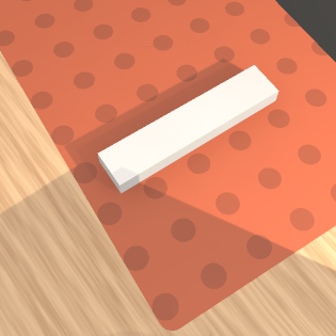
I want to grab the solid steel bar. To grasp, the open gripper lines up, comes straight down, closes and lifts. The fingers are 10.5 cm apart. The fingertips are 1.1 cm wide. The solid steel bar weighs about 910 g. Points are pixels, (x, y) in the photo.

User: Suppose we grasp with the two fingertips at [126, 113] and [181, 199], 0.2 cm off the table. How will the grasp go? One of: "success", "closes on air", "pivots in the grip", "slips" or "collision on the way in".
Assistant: pivots in the grip
